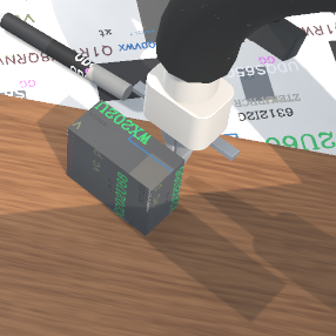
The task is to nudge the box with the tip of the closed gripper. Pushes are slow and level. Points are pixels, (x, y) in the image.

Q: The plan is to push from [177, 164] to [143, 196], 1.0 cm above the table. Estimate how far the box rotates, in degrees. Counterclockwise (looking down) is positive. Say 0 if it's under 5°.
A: -14
